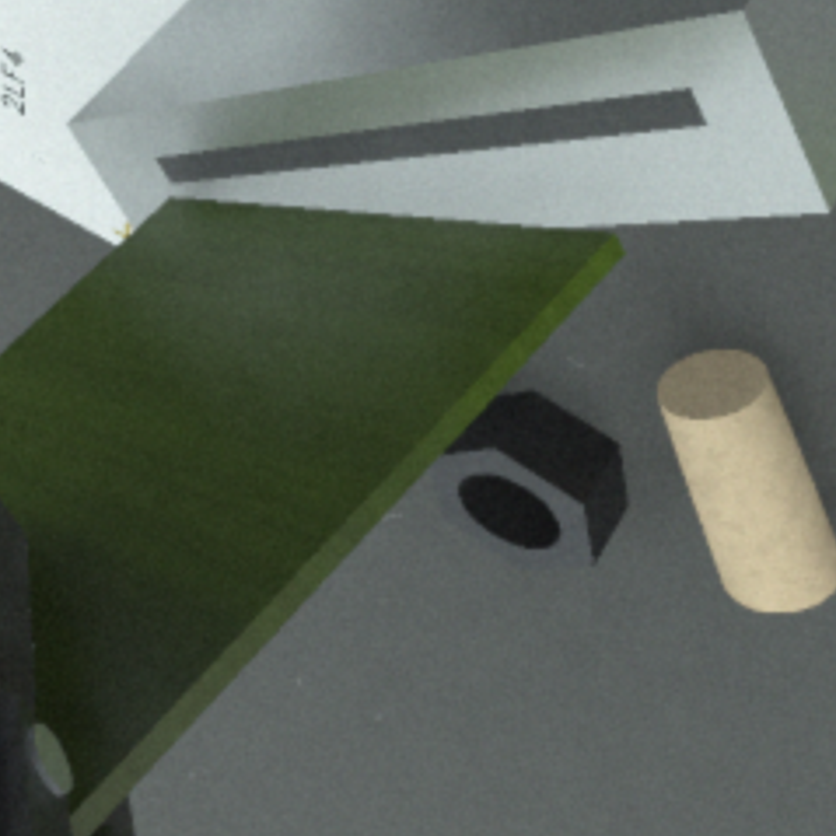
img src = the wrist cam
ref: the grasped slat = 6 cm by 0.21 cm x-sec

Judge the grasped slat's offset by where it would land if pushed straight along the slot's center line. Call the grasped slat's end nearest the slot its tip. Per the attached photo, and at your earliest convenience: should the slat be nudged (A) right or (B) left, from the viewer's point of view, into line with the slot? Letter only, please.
B

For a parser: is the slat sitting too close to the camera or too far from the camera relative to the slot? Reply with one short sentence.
It is too far from the camera.

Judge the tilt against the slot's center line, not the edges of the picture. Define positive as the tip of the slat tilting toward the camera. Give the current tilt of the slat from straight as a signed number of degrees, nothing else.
9

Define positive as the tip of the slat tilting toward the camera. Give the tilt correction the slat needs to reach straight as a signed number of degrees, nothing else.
-9

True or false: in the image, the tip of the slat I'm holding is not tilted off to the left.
True

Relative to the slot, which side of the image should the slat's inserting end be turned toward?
Left

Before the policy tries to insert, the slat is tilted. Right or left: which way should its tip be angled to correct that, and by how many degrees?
Left, 6 degrees
